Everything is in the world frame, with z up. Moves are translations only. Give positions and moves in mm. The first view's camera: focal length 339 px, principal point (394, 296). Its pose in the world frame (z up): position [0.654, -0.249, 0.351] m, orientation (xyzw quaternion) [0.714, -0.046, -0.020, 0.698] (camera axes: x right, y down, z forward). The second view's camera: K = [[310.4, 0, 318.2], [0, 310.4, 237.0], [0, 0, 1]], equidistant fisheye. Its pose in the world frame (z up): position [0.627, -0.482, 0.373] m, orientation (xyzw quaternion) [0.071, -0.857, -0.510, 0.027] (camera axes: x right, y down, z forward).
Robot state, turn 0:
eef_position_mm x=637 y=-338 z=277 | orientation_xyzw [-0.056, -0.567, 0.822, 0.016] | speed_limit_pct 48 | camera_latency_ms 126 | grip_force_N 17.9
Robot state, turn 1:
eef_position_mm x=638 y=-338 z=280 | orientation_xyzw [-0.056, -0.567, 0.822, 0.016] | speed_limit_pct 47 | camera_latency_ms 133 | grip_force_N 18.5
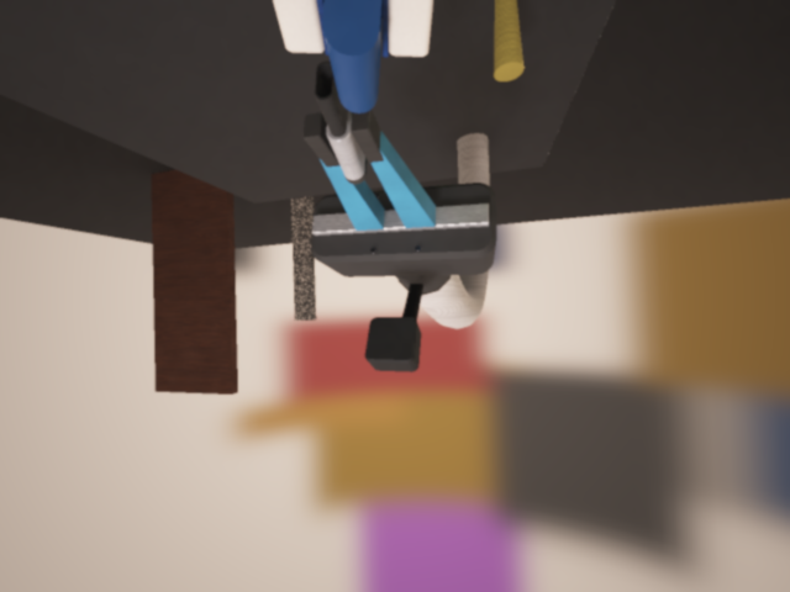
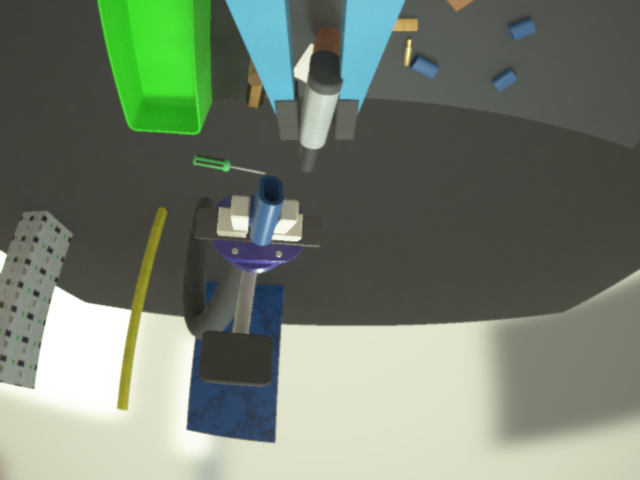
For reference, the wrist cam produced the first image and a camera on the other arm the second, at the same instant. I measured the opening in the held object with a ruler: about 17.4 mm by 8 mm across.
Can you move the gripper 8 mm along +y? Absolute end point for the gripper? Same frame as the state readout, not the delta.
x=638 y=-330 z=280
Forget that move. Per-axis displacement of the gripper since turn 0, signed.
x=1 y=0 z=3
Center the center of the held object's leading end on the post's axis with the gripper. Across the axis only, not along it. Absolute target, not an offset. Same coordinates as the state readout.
x=622 y=-340 z=267
